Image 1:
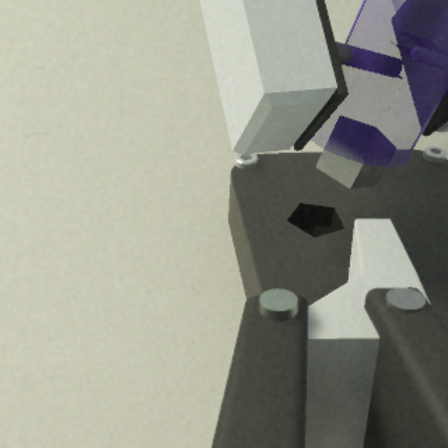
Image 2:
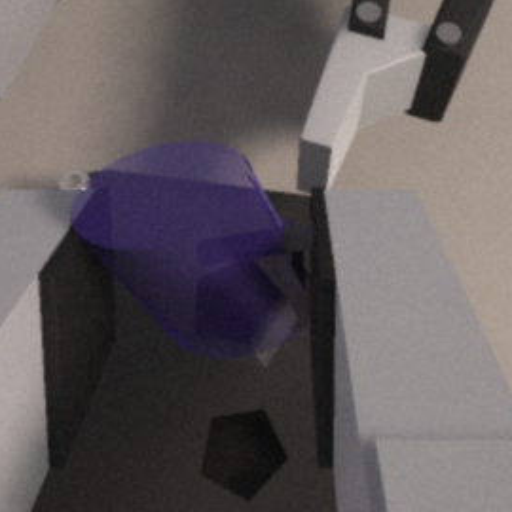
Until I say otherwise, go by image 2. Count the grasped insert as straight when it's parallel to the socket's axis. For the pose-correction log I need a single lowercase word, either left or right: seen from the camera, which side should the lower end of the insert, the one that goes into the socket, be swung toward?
left

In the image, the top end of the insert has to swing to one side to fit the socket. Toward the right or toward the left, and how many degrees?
Toward the right, 16°

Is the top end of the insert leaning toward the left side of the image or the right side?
Left side

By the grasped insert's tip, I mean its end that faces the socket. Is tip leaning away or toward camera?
toward

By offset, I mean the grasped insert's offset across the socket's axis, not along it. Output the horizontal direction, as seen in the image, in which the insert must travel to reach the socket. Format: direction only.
left

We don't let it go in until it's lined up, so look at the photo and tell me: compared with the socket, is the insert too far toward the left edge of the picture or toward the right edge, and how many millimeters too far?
Toward the right edge, 3.5 mm

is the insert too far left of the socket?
no

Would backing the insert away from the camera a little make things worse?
Yes

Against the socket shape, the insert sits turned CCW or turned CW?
CCW

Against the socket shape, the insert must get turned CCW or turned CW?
CW
